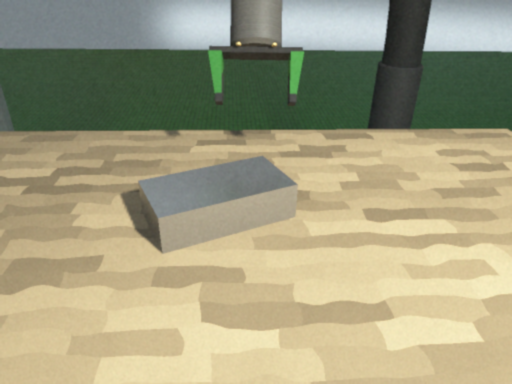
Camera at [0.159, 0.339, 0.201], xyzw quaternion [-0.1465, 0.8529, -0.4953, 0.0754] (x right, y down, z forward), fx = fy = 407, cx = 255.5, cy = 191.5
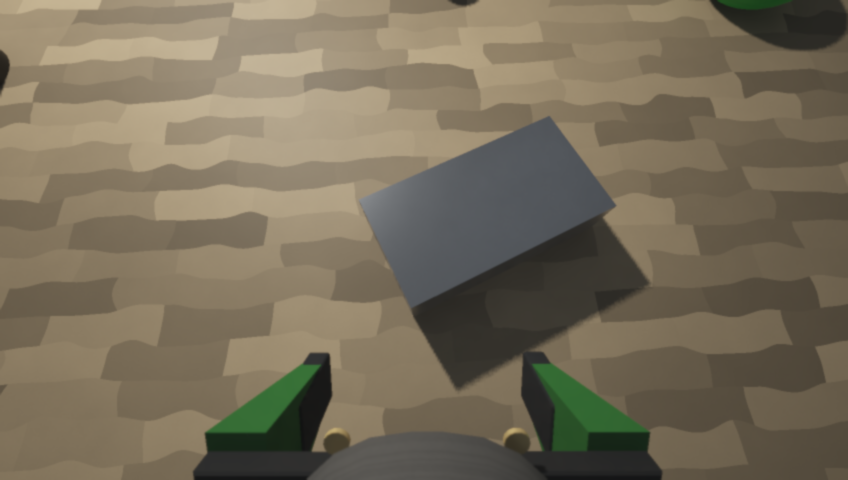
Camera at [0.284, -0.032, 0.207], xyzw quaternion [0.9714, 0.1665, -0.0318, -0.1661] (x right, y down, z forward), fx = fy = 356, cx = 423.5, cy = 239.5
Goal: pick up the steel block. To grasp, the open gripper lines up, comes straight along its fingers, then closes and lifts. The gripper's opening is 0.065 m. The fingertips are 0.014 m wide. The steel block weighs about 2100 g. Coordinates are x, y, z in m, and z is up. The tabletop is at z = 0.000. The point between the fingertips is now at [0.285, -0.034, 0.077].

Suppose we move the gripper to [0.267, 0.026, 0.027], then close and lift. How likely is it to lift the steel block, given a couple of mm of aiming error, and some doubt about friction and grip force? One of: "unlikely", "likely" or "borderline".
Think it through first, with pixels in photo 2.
Open fingertips: [371, 246] and [493, 246]
Their height above the table: 0.027 m
Way in: a finger hits the steel block at [498, 264].
Answer: unlikely
